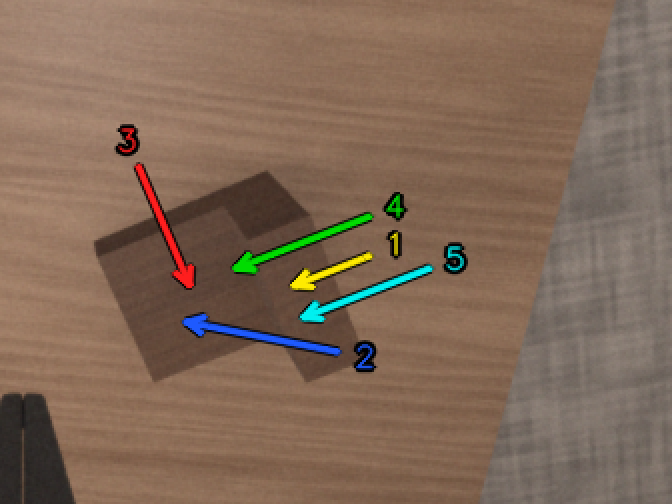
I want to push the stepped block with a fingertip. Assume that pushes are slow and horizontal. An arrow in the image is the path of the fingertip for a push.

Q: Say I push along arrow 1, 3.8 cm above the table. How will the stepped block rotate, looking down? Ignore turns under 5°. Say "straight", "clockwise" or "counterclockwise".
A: straight
